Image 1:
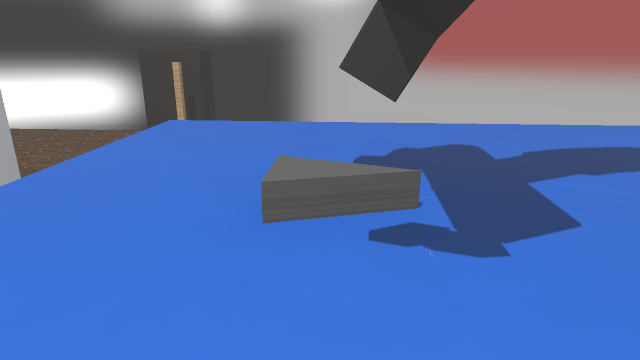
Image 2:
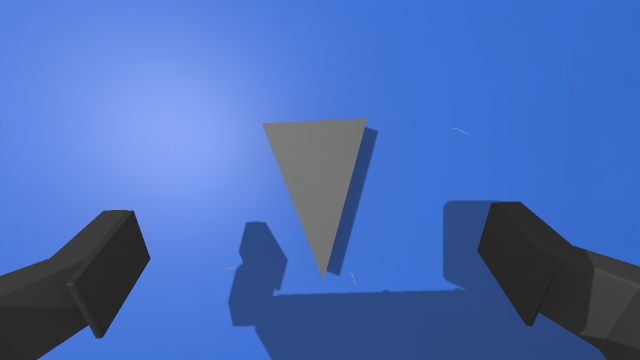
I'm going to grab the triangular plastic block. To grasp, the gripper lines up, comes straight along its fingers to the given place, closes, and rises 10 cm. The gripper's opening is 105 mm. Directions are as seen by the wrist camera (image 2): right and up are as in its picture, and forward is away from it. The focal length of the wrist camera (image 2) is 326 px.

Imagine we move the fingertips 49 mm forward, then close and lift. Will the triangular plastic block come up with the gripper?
Yes.

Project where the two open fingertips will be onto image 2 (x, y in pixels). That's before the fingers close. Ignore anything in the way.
[202, 217] and [430, 212]
